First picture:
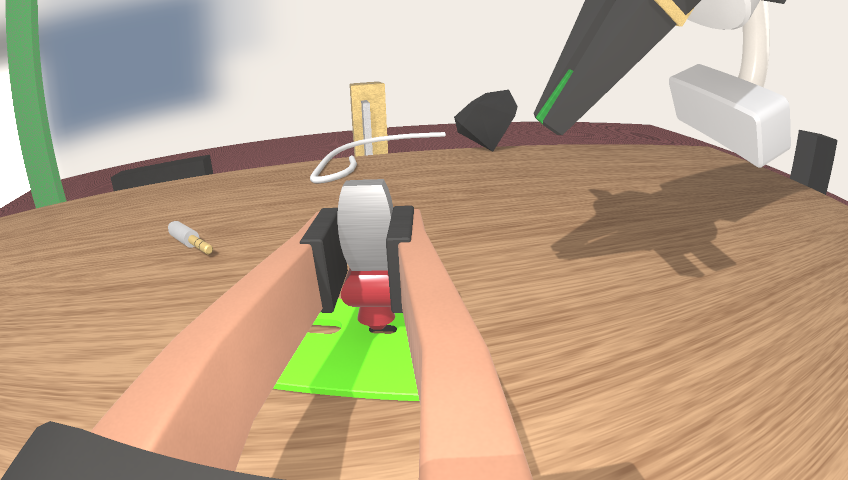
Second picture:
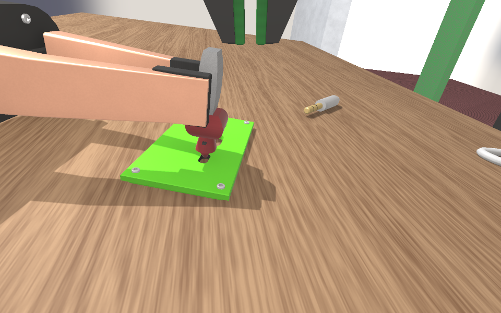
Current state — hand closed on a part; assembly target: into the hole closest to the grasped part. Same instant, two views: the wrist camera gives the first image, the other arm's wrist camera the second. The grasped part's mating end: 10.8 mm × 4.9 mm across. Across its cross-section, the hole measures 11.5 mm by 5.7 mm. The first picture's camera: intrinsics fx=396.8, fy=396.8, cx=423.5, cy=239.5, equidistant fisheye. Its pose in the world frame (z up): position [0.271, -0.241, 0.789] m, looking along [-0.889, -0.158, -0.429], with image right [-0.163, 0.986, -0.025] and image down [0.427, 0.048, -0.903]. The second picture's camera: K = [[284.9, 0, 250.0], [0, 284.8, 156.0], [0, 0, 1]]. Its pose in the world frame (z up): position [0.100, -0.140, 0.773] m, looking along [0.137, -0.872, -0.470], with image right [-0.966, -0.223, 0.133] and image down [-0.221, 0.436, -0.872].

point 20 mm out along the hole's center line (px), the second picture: (206, 127)
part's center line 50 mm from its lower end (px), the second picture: (211, 70)
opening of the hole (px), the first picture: (382, 329)
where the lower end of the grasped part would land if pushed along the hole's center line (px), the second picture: (205, 156)
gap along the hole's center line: 1 mm
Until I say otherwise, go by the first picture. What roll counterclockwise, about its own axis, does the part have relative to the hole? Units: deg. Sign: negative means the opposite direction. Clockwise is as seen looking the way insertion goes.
3.3
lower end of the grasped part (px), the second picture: (205, 155)
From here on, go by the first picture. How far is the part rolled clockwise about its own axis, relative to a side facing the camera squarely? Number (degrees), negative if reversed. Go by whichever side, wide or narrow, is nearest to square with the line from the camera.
10.2
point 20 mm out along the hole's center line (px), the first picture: (378, 287)
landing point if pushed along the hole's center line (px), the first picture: (377, 328)
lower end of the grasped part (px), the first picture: (377, 327)
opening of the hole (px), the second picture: (204, 158)
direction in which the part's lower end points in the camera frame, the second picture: [-0.13, 0.87, 0.47]
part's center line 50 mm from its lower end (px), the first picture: (365, 211)
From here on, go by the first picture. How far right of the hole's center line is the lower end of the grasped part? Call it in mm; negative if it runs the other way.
-2
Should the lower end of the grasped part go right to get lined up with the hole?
yes
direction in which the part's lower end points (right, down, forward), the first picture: [0.03, 0.90, 0.43]
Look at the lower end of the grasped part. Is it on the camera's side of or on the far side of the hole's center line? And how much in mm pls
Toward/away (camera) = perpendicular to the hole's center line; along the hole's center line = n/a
far side, 1 mm
